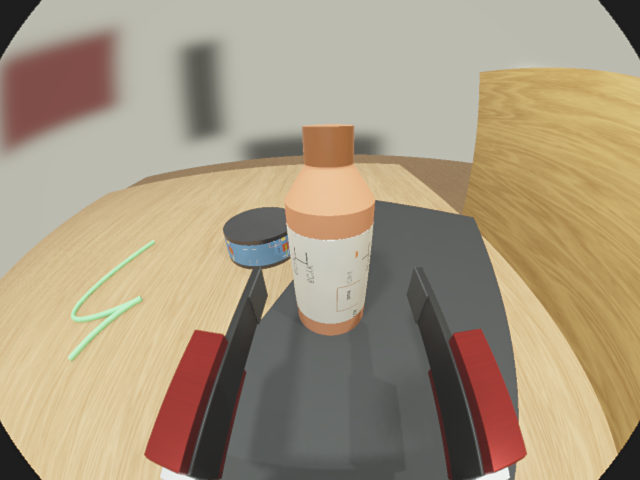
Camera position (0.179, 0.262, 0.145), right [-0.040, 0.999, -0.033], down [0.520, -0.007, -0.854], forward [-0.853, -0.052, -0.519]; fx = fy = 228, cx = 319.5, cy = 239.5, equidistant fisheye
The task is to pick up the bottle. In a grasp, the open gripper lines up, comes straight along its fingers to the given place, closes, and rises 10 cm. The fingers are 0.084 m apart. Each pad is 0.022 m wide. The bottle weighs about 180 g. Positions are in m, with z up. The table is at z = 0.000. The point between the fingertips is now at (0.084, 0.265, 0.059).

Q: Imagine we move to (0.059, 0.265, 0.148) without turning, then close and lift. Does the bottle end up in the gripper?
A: No

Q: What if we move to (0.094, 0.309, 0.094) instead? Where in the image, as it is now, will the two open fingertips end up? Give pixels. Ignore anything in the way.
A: (343, 237) and (499, 237)

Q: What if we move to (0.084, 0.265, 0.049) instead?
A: (268, 294) and (406, 293)

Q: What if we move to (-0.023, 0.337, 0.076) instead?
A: (366, 190) and (446, 193)

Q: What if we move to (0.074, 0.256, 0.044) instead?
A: (259, 288) and (388, 288)

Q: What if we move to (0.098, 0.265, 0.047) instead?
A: (263, 313) and (411, 312)
